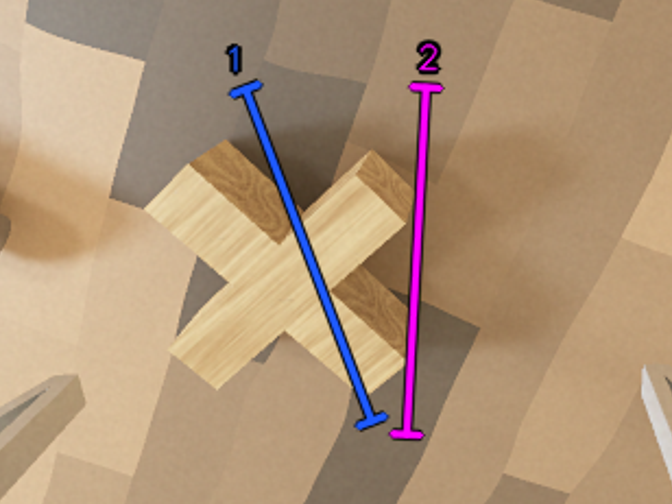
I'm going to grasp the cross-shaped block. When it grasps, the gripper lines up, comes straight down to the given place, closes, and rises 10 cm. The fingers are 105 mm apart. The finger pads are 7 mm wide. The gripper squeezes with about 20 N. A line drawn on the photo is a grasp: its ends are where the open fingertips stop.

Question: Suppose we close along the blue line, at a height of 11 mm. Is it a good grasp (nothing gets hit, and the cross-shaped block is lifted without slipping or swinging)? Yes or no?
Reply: Yes
